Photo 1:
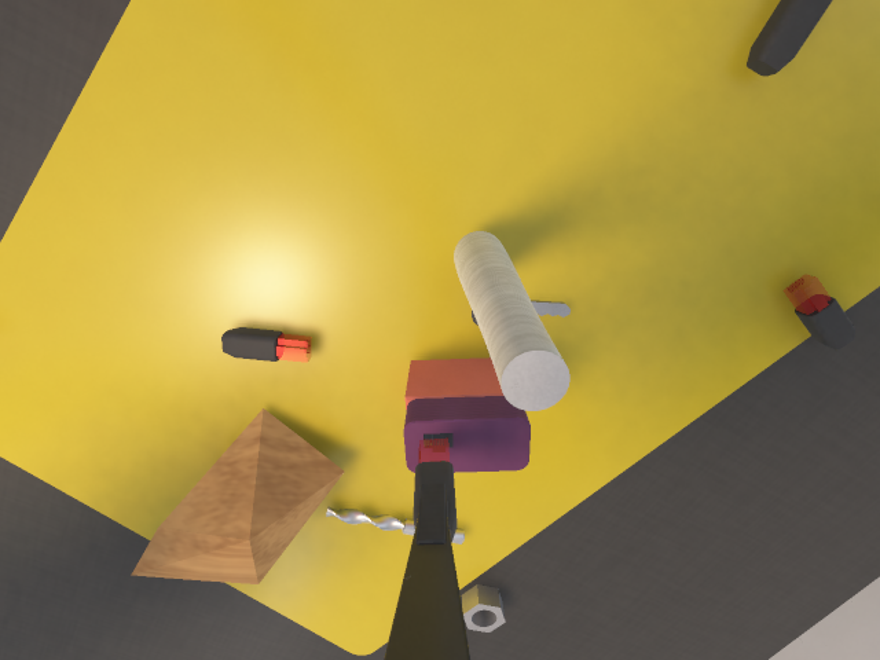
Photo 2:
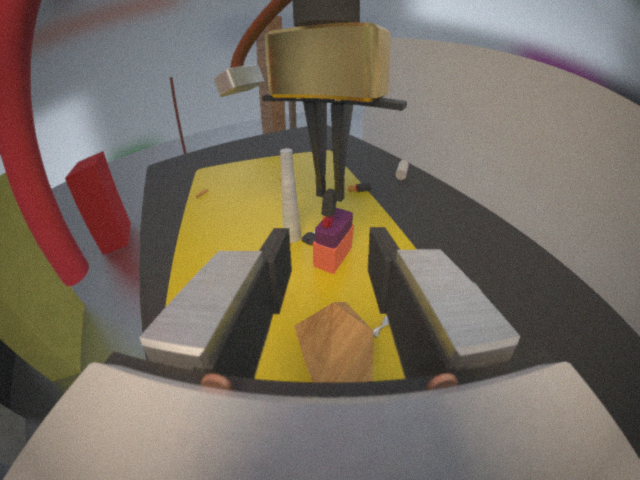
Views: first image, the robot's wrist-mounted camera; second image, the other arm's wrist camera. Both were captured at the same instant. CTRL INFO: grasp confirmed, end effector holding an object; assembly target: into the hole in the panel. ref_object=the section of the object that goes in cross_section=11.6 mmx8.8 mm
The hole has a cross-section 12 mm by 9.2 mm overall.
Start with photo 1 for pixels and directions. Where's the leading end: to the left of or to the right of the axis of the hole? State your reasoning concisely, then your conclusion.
Leading end at (434, 445), hole at (438, 440)
Gap along the axis ≈ 1.8 mm
Pushed straight in, it lands at (434, 442)
Its miss has a component of 3.9 px to the left
Scale that way ≈ 2.46 px/mm
Offset = 3.9 / 2.46 = 1.6 mm
=> Left
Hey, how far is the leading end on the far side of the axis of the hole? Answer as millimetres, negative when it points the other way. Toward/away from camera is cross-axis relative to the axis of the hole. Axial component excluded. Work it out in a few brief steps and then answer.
Photo 1: leading end at (434, 445), hole at (438, 440)
Photo 2: leading end at (326, 224), hole at (327, 225)
Let g be the gap along the axis, d the offset away from photo 1's camera, and s the offset to the right in photo 1
s ≈ -1.6 mm
In photo 1 it looks 1.7 mm out along the axis: 0.6 g + 0.8 d + 0.01 s = 1.7
In photo 2 it looks 0.4 mm out along the axis: 0.8 g - 0.29 d + 0.52 s = 0.4
Solving: g = 1.8 mm, d = 0.8 mm
=> 0.8
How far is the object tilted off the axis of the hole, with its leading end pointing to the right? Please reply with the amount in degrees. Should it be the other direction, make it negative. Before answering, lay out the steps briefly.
Leading end at (434, 445)
10 mm back along its center line: (434, 463)
If it were straight, that would be at (433, 461)
The difference has a component of 0.6 px to the right
At about 2.63 px/mm, that's 0.6 / 2.63 = 0.2 mm
Its tail end leans asin(0.2 / 10) = 1° that way, so its leading end points to the left
=> -1
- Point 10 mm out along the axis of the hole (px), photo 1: (438, 456)
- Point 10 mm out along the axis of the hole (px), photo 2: (327, 217)
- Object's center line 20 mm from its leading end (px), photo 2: (328, 209)
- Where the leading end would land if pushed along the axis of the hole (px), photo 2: (326, 226)
